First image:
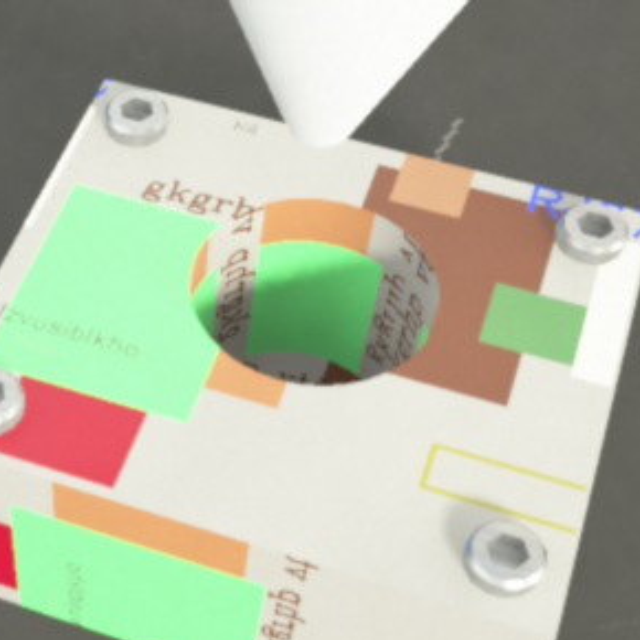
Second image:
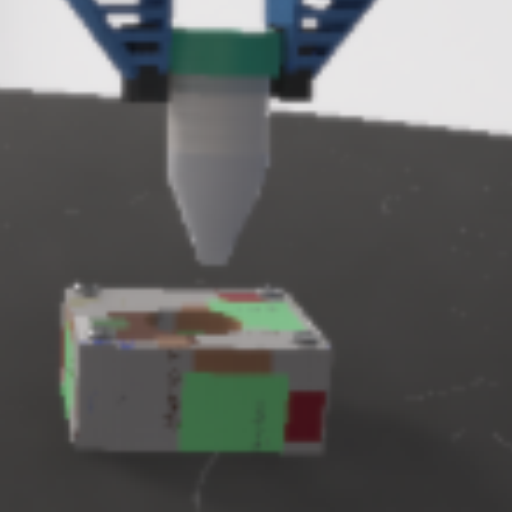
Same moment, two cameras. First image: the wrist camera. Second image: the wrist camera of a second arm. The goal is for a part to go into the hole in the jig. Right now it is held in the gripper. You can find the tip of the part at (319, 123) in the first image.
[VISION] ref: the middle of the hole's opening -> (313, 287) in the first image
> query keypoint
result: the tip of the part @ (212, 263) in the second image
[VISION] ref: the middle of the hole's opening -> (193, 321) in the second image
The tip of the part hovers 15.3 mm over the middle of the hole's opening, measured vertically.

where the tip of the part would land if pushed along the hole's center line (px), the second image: (208, 327)
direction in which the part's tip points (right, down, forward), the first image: [0.03, 0.49, 0.87]
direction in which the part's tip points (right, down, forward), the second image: [0.00, 0.96, 0.30]
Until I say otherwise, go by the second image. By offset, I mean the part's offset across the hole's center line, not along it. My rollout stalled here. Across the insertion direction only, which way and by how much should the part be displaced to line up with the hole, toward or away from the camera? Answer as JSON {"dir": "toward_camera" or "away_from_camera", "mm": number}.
{"dir": "away_from_camera", "mm": 4}
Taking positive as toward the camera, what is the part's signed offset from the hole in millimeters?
+4 mm
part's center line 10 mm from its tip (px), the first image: (334, 32)
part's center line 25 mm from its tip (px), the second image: (217, 155)
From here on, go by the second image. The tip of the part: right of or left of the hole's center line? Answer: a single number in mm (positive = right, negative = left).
4
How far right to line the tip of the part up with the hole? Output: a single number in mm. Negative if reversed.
-4
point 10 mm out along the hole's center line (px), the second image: (196, 280)
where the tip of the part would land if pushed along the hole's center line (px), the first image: (299, 245)
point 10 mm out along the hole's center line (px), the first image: (327, 211)
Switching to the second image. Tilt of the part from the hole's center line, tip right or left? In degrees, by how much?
1 degree right
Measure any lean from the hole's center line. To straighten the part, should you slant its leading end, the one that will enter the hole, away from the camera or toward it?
away
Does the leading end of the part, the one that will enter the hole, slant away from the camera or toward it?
toward
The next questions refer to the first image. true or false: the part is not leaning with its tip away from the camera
false
